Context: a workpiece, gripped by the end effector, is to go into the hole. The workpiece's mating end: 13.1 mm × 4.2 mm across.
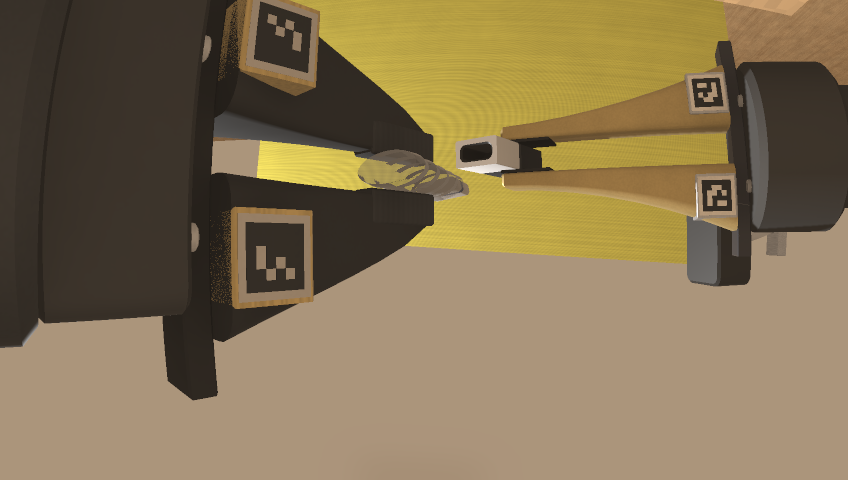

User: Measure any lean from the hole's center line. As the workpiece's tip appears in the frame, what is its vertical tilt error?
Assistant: Tip tilted down
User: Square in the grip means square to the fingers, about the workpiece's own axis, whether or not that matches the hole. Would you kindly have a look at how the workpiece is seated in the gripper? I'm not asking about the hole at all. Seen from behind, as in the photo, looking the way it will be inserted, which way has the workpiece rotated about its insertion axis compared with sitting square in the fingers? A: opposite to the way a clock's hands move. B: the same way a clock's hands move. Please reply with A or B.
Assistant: A
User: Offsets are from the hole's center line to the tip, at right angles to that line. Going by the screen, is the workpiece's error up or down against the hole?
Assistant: The error is down on the screen.
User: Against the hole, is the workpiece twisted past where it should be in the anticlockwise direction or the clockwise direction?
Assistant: anticlockwise
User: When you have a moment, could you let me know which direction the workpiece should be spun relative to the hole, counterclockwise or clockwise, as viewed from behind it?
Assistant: Clockwise
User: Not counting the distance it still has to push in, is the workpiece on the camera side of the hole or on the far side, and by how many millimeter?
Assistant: On the camera side, 12.3 mm.
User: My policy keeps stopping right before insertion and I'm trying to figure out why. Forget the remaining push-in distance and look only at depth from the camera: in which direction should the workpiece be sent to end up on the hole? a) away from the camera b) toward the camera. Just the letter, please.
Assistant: a
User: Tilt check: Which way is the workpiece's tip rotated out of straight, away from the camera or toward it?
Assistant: The tip is rotated 21° away from the camera.
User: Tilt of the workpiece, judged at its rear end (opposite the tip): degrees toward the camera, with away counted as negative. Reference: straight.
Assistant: 21°
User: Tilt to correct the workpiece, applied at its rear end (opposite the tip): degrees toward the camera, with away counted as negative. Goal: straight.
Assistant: -21°
